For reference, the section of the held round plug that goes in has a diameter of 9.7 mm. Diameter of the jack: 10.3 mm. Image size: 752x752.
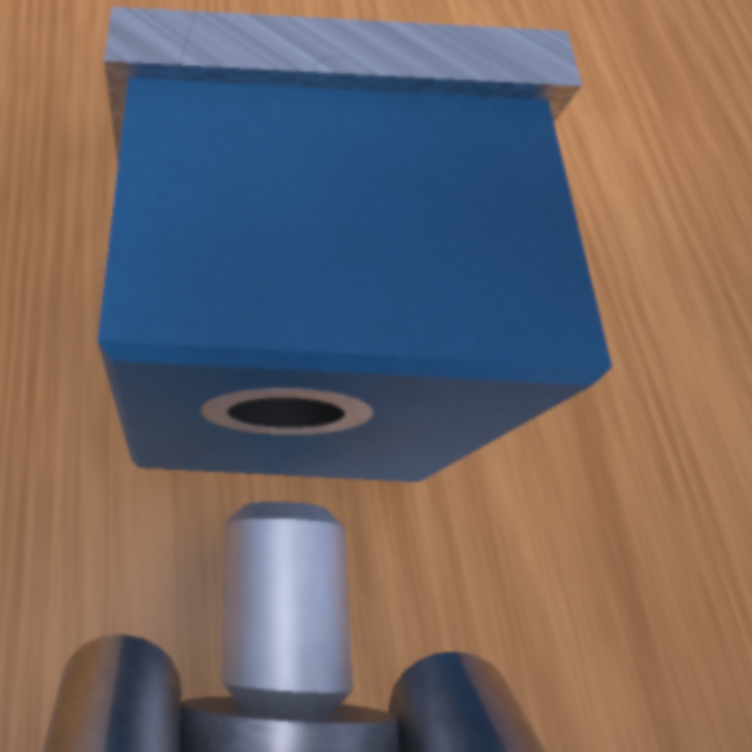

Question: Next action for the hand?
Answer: It's lined up and straight, so slide it straight in.
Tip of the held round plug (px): (284, 508)
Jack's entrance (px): (285, 413)
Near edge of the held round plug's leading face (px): (283, 501)
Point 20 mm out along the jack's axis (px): (289, 678)
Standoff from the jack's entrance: 0.0079 m
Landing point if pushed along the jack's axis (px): (283, 413)
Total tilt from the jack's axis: 0.0 deg
